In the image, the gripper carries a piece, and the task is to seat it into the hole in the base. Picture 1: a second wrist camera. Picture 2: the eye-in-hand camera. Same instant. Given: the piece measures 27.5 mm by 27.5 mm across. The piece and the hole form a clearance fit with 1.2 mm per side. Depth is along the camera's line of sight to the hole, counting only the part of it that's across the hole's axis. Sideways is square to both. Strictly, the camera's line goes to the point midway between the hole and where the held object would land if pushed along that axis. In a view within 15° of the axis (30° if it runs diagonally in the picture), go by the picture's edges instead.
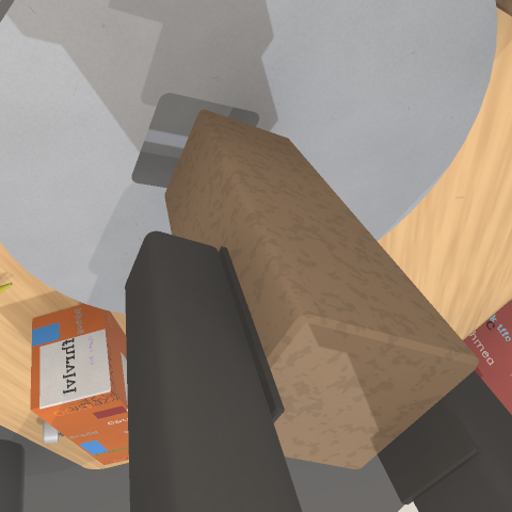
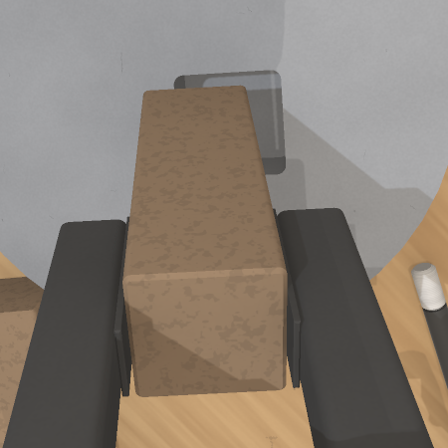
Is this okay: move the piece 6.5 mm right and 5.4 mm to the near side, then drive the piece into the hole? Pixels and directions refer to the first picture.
Not yet. That move goes the wrong way. Swing the piece's rear end 15 degrees to the far side, pivoting on its tip. Twist it 3 degrees counterclockwise, as seen from its rear end. Shift the piece 6.5 mm left and 5.4 mm to the near side. Then guide it straight in.

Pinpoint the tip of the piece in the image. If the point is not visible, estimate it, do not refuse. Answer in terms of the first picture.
(224, 168)

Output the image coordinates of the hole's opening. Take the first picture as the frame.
(192, 149)

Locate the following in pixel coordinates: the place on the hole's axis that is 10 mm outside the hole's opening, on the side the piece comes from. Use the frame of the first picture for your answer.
(200, 170)

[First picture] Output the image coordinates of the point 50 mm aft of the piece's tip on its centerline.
(272, 271)

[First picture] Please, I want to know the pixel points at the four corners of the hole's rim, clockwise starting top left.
(162, 90), (262, 113), (217, 196), (129, 181)

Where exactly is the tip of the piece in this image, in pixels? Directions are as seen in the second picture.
(196, 133)

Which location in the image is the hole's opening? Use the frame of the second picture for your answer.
(230, 125)

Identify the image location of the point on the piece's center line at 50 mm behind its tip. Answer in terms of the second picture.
(202, 234)

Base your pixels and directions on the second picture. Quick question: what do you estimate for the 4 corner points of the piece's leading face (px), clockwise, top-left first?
(145, 92), (243, 86), (245, 172), (153, 177)

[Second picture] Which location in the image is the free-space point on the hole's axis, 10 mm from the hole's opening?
(225, 134)

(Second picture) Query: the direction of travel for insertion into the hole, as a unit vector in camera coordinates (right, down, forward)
[0.16, -0.27, 0.95]

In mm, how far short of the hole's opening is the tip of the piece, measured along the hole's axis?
7.0 mm

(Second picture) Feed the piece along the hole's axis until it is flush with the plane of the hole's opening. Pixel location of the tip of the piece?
(200, 127)

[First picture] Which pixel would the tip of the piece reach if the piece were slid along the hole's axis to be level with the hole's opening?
(218, 154)

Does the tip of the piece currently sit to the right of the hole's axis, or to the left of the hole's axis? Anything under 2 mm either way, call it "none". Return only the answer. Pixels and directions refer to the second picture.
left
